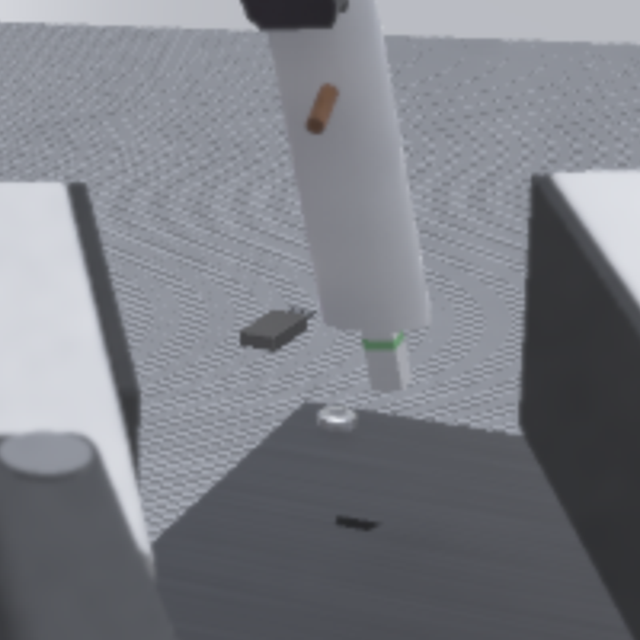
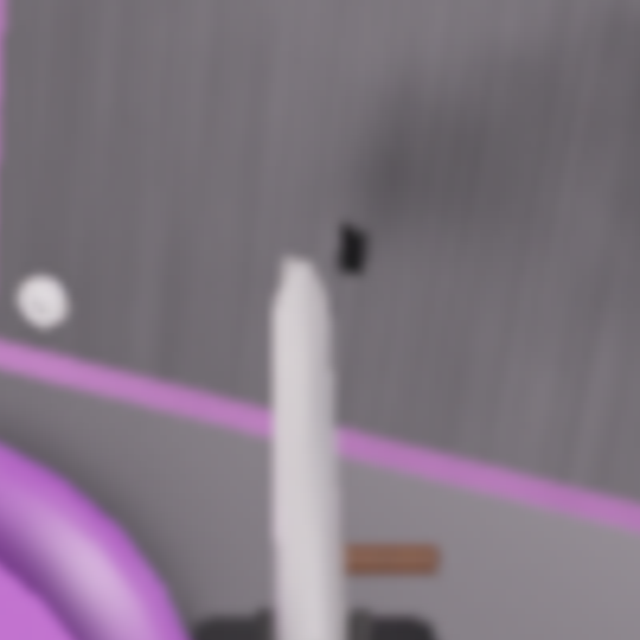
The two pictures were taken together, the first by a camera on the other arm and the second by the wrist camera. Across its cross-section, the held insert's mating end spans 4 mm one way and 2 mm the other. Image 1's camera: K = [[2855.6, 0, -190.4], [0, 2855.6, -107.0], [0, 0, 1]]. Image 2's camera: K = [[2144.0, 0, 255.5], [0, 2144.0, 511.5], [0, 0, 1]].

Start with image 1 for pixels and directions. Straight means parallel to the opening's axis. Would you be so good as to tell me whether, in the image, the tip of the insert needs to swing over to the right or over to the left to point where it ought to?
It needs to swing 9.4° over to the left.
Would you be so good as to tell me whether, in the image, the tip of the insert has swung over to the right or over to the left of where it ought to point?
It has swung 9.4° over to the right.
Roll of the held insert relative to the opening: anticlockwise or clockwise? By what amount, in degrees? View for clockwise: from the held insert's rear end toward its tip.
Can't tell exactly from this view: probably between 20.0° clockwise and 12.0° anticlockwise. A closer look or another angle would help.
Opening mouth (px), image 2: (352, 250)
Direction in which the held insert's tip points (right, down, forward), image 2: [0.00, -0.57, 0.82]
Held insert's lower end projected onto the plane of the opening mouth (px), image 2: (355, 214)
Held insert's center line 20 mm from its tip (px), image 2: (304, 427)
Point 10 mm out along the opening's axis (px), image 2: (316, 297)
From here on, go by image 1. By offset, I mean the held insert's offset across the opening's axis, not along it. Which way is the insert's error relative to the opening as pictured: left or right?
Right
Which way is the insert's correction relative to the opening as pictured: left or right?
Left
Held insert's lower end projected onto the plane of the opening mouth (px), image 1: (386, 528)
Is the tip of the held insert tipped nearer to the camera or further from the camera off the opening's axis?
Further
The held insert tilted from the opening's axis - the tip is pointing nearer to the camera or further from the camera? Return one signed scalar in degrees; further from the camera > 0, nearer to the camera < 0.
17.1
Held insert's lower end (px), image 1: (389, 386)
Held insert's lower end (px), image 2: (299, 282)
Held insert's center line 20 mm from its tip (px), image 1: (357, 215)
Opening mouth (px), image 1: (355, 523)
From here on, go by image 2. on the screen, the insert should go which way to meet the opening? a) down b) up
a
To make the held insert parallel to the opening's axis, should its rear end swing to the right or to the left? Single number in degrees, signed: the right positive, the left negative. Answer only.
-18.5
